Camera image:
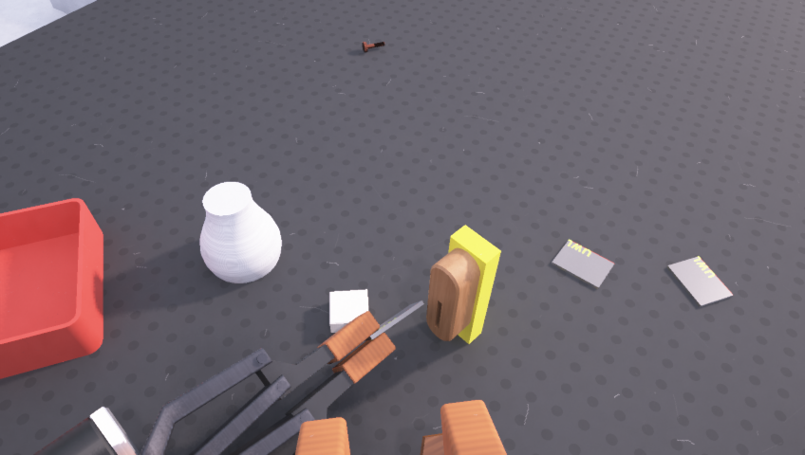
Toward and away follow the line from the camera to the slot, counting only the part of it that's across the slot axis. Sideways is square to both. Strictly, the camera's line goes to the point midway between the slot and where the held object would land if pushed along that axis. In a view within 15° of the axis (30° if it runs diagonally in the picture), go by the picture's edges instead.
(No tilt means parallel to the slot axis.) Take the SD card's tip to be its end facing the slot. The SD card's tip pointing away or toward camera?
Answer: toward

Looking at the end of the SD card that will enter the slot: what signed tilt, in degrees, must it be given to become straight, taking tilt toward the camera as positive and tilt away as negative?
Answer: -9°

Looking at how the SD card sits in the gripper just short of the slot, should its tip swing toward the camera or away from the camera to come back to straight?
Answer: Its tip should swing 9° away from the camera.

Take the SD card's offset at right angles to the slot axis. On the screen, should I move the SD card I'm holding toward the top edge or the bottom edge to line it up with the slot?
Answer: bottom

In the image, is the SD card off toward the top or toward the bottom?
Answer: Top

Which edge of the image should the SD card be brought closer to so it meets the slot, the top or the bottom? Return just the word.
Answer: bottom

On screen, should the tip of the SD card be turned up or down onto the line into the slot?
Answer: up

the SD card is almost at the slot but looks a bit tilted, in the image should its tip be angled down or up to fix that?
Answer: its tip should be angled up.

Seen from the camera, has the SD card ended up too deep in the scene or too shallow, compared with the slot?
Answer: Too deep

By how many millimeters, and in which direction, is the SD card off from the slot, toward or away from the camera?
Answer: 4.0 mm away from the camera
